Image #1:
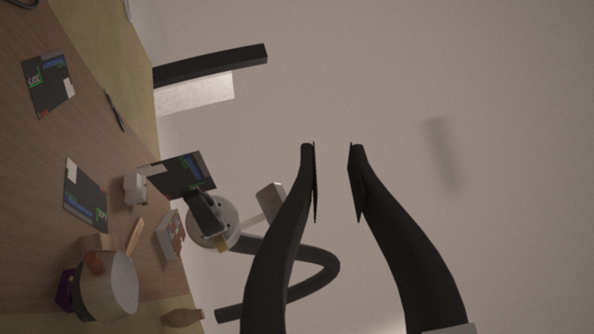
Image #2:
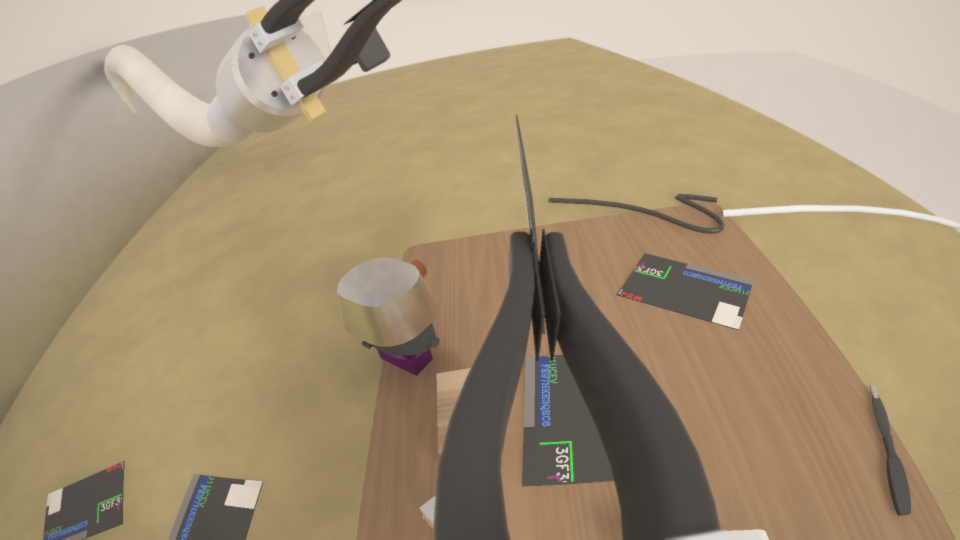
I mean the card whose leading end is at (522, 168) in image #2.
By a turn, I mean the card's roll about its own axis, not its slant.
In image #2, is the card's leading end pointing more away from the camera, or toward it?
Away
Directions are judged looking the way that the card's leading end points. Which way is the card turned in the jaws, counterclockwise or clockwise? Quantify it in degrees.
Counterclockwise, 9°
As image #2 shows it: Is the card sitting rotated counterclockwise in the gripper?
Yes
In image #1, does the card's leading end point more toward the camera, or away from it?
Toward
